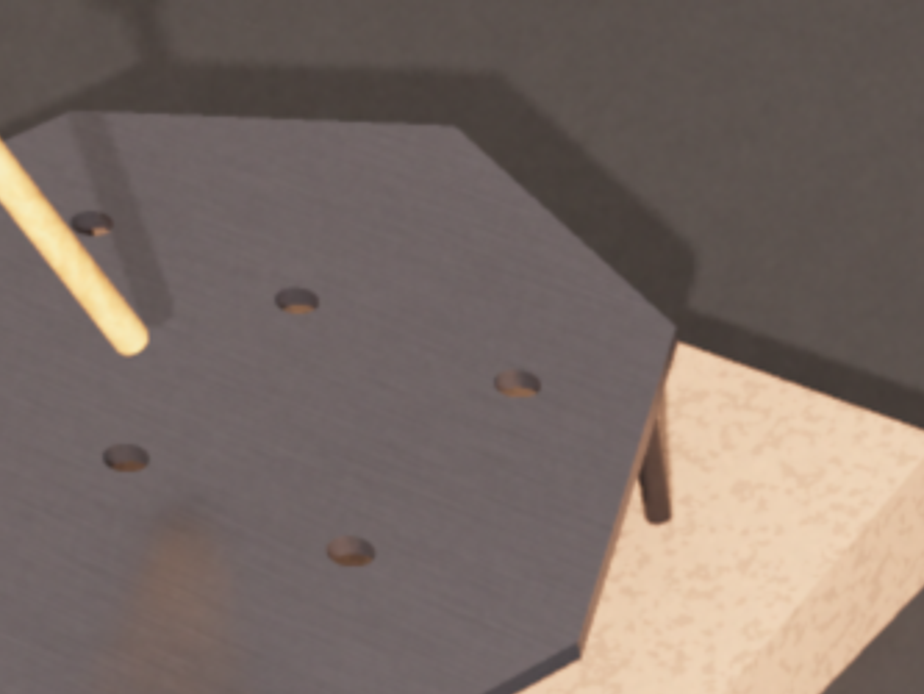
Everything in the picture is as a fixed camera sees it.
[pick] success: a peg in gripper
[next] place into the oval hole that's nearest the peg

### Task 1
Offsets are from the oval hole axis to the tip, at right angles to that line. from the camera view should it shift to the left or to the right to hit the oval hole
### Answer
to the left

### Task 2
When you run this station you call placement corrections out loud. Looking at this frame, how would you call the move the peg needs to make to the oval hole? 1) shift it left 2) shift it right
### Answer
1

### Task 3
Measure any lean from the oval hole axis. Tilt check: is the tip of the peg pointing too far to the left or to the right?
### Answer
right

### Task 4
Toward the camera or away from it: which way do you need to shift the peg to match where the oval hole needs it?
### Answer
Toward

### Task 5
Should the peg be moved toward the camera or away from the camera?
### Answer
toward the camera

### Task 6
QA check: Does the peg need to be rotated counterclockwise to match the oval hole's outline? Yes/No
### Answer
Yes

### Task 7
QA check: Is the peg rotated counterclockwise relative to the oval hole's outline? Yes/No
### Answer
No
